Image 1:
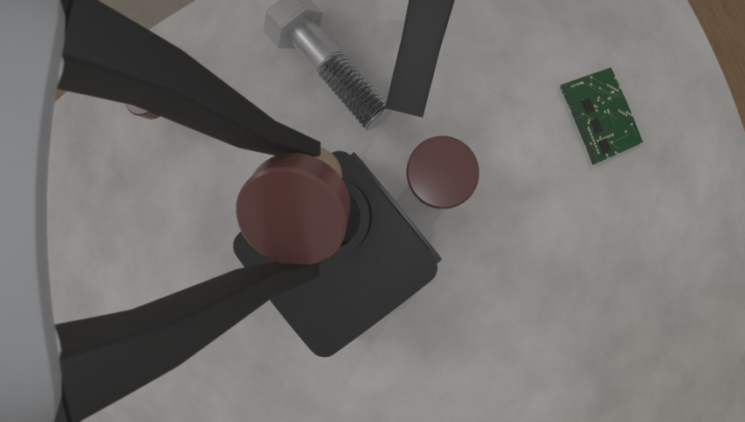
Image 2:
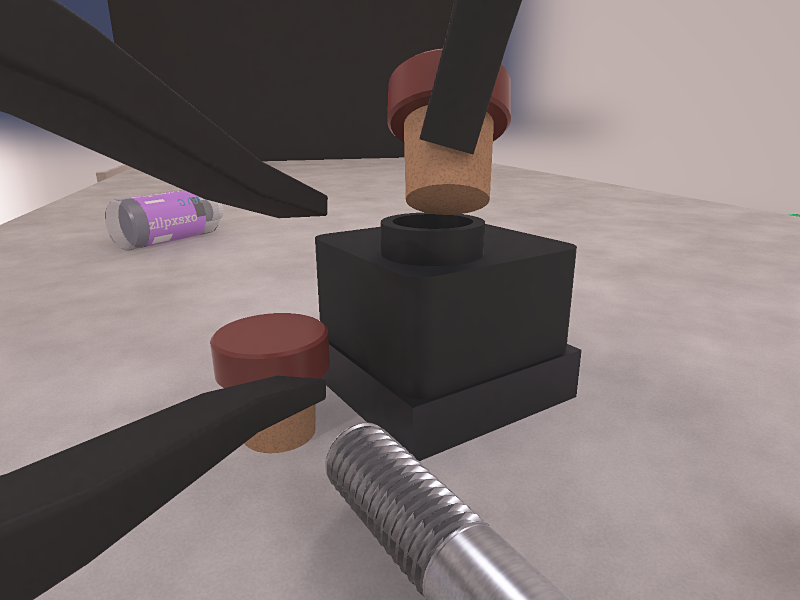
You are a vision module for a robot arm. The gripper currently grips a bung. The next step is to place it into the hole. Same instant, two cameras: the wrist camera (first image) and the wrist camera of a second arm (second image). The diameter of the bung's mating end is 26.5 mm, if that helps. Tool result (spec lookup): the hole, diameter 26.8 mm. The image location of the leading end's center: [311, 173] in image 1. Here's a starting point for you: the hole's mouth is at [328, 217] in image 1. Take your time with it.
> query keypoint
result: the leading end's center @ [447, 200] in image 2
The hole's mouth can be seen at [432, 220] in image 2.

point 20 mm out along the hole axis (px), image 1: [317, 218]
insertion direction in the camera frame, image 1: [0.09, 0.00, 1.00]
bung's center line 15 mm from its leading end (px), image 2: [448, 153]
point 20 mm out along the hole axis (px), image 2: [433, 158]
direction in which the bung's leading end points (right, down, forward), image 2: [-0.03, 0.98, -0.18]
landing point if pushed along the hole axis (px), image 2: [446, 231]
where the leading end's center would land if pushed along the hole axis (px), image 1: [317, 175]
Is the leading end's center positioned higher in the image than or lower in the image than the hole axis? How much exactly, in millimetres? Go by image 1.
higher, 17.5 mm
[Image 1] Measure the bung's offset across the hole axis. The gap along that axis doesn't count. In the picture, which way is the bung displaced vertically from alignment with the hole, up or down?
Up
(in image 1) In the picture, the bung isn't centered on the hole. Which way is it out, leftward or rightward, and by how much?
Leftward, 5.1 mm
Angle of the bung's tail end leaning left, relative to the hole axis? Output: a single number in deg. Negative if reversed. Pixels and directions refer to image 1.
-1.1
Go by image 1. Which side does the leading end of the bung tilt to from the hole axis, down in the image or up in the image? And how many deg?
up, 29.3°
